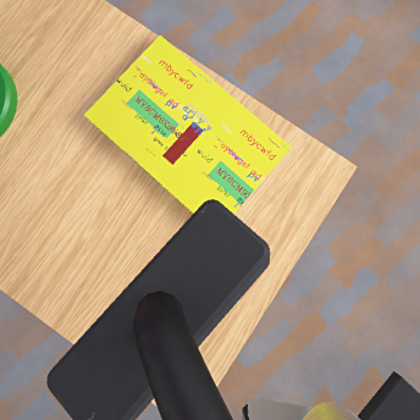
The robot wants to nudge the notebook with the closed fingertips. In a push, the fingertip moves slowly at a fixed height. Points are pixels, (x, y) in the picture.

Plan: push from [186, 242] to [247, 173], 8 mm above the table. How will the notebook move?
It slides, and turns counterclockwise by about 30° (seen from above).
